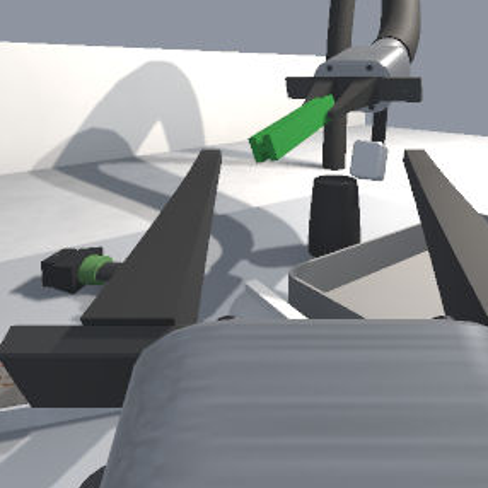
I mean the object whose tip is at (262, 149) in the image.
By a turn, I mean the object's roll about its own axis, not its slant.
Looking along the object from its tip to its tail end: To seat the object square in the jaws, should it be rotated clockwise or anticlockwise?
clockwise
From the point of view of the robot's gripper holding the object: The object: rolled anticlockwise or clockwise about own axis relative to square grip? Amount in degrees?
clockwise, 14°
